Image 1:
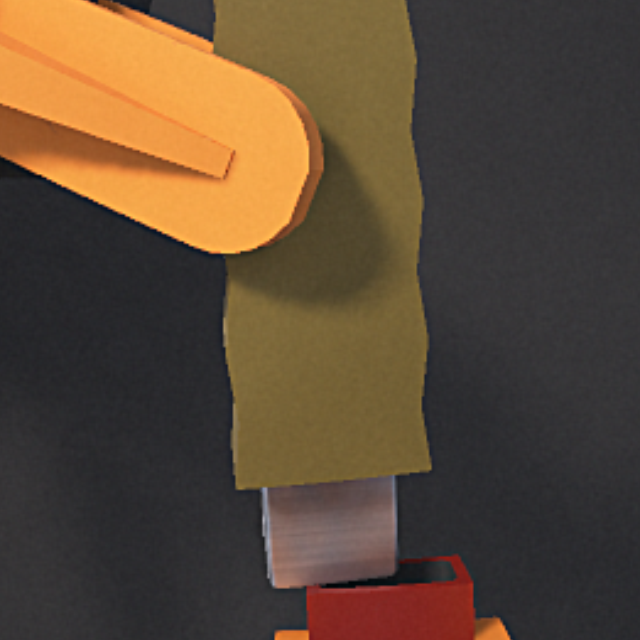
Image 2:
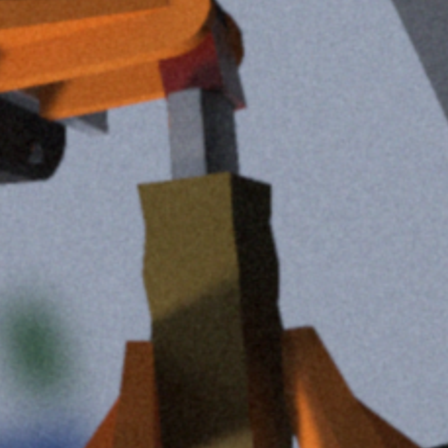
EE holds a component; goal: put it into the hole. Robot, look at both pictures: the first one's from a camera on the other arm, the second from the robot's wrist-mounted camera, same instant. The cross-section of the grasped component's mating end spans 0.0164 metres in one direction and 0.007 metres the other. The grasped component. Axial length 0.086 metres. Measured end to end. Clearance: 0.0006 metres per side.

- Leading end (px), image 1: (331, 571)
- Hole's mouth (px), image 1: (386, 574)
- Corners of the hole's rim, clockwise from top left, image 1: (318, 567), (449, 559), (459, 580), (318, 589)
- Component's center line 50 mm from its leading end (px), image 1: (311, 180)
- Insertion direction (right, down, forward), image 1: [0.04, 0.99, -0.11]
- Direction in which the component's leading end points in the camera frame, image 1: [0.04, 1.00, 0.02]
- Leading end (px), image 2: (201, 99)
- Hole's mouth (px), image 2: (209, 104)
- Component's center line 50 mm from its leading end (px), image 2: (223, 371)
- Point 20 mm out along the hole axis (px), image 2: (231, 202)
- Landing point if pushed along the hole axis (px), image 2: (200, 95)
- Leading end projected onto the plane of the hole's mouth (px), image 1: (332, 576)
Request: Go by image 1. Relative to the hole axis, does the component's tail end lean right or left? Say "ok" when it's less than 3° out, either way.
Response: ok
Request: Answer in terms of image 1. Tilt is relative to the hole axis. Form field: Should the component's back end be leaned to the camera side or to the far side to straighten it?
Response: The back end should be leaned 8° to the far side.
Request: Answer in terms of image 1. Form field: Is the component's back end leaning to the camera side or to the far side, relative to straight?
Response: The back end leans 8° to the camera side.
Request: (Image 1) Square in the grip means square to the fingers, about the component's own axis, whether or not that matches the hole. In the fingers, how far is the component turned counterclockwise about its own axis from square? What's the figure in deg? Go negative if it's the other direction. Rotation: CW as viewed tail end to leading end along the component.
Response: 26
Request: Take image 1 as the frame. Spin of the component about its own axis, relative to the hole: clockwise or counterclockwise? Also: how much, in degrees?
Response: Counterclockwise, 7°
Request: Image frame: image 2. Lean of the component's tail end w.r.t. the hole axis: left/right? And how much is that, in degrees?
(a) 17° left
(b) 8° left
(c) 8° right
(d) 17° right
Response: b
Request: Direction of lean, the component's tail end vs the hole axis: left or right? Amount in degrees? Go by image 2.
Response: Left, 8°
